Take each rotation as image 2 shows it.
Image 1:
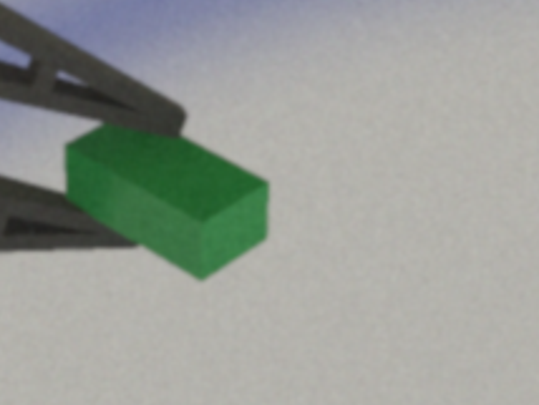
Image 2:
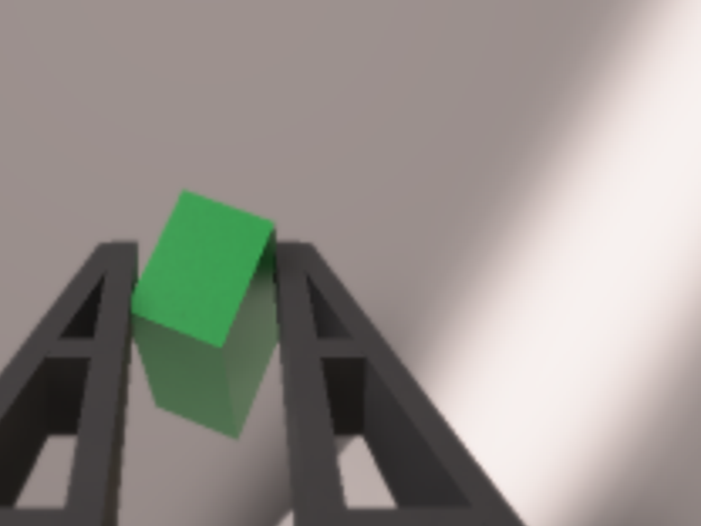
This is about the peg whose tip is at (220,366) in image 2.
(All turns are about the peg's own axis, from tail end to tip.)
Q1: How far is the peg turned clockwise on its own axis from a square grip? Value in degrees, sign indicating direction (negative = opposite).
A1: 23
